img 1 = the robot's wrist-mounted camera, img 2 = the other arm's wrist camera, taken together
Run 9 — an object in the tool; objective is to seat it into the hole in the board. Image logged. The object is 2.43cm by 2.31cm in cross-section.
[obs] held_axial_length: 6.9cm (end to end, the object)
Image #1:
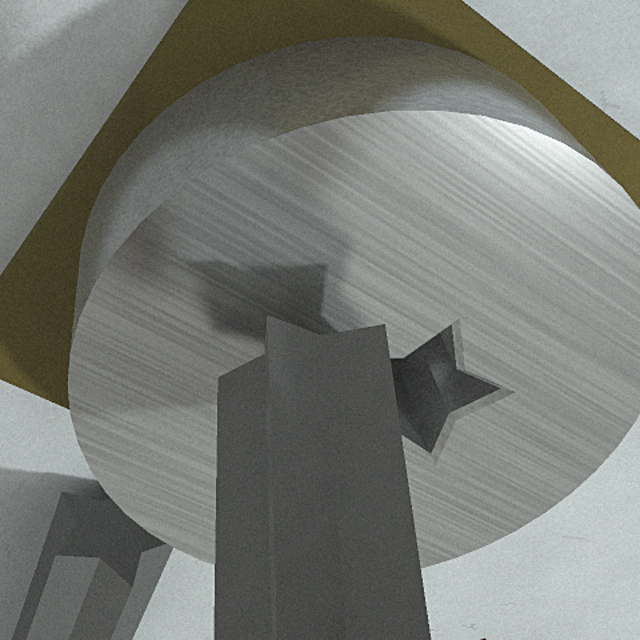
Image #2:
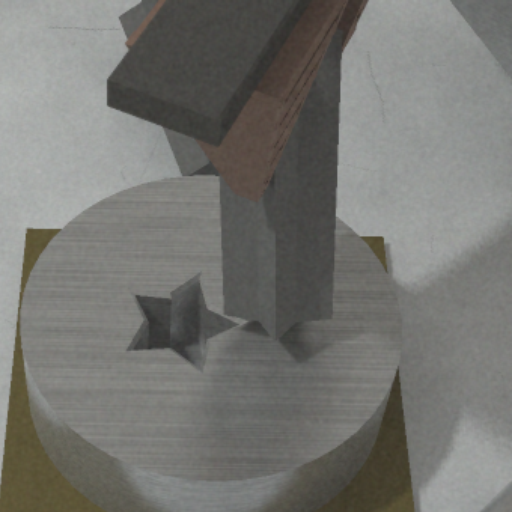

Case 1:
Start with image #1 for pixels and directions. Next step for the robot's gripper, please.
Swing the object's back end 9 deg right and 13 deg closer to the camera, pivoting on its tip. Roll it 24 deg counterclockwise, as seen from its back end. Shift the object 12.5 mm right and 18.1 mm farther from the camera. Then slide it straight in.
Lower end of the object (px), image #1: [311, 366]
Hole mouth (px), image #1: [415, 398]
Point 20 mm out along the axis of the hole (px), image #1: [455, 502]
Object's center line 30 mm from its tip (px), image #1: [327, 591]
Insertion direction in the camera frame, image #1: [-0.09, -0.53, 0.84]
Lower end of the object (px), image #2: [278, 306]
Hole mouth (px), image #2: [181, 320]
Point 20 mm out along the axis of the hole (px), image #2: [183, 265]
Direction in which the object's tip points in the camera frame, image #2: [0.05, 0.77, 0.63]
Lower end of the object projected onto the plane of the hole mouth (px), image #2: [276, 324]
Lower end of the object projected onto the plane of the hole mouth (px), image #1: [303, 335]

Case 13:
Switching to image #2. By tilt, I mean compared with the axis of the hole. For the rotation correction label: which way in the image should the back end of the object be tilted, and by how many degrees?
Right, 6°
